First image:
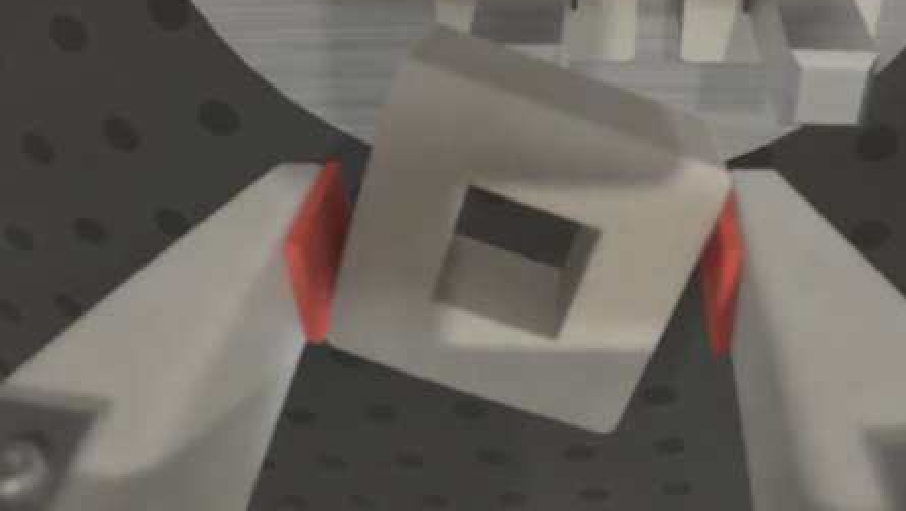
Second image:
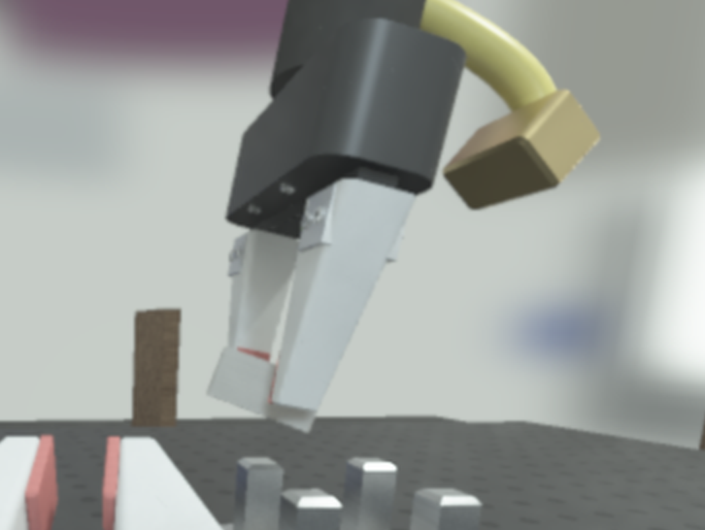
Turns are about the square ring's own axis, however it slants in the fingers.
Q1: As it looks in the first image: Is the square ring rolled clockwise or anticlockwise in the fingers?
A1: Clockwise

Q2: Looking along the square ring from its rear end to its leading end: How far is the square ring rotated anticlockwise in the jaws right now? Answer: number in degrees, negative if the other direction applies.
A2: -20
